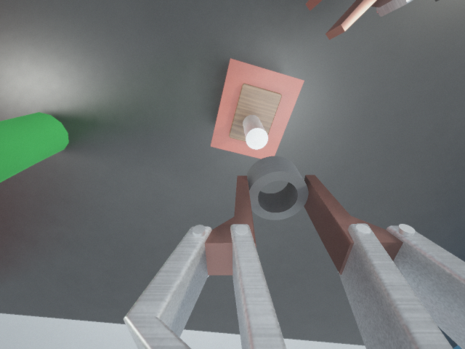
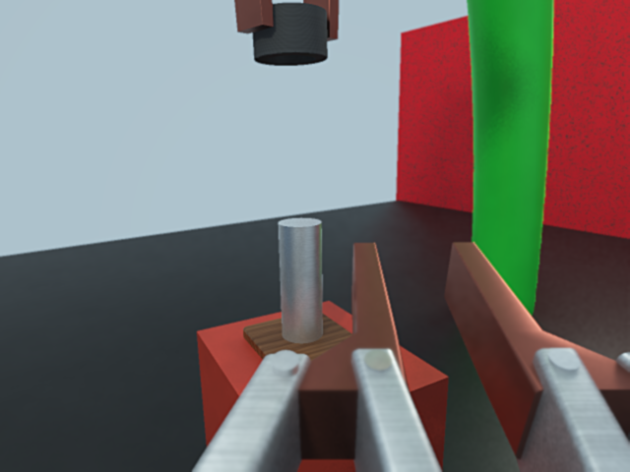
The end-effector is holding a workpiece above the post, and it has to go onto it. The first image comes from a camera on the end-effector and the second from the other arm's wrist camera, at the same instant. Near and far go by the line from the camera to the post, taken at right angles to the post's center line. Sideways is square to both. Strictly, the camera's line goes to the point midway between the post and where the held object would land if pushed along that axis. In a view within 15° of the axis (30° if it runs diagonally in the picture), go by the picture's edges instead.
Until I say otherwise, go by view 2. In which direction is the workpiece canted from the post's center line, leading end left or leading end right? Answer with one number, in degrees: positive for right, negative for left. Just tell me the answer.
1
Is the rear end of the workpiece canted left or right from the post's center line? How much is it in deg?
Left, 1 degree
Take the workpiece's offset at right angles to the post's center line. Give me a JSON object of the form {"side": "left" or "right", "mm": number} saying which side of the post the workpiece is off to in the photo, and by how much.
{"side": "left", "mm": 2.3}
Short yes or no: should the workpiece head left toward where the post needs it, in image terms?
No
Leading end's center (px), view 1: (271, 179)
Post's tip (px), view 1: (256, 139)
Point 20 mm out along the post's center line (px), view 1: (259, 146)
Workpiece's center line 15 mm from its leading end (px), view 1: (276, 193)
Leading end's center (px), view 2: (291, 59)
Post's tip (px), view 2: (299, 222)
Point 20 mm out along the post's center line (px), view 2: (298, 180)
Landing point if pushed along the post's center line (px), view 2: (295, 222)
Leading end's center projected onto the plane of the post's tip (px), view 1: (258, 140)
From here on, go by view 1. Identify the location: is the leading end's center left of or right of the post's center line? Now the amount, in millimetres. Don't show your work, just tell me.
Right, 0.5 mm
